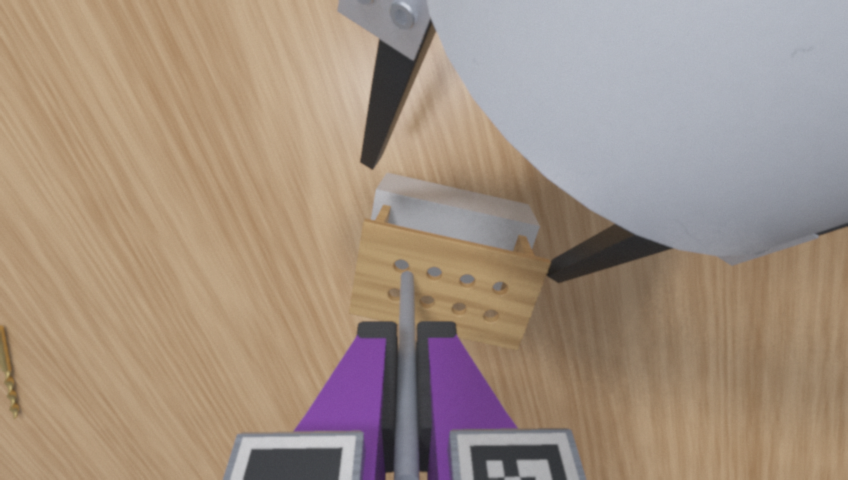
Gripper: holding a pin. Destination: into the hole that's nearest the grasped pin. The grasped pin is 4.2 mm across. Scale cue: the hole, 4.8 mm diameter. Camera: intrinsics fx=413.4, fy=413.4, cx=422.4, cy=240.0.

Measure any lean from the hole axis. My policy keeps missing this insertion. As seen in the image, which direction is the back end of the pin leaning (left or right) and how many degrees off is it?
Right, 6 degrees
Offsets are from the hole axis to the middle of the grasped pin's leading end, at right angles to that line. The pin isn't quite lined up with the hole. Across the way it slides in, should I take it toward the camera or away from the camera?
toward
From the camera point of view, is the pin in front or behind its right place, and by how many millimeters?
Behind, 2.4 mm
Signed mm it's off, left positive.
-2.6 mm
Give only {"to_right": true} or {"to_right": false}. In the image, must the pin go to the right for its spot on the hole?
{"to_right": false}
